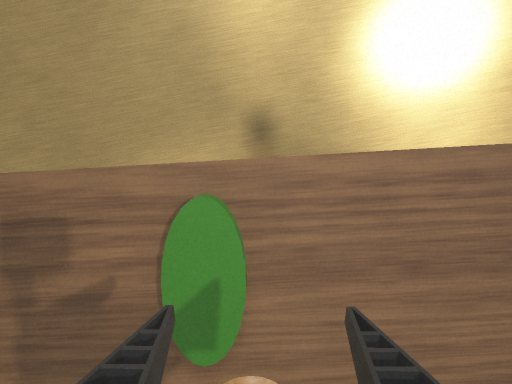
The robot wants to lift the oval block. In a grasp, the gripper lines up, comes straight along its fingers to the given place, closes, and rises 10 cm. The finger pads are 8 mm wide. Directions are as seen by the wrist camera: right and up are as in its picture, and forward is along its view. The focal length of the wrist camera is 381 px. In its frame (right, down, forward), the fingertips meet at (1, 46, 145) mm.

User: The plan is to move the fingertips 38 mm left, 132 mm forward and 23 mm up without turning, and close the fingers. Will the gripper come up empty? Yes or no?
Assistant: No

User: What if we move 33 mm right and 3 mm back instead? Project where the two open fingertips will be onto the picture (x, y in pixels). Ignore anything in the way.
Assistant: (262, 315) and (437, 317)

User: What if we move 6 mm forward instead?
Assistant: (177, 308) and (342, 309)
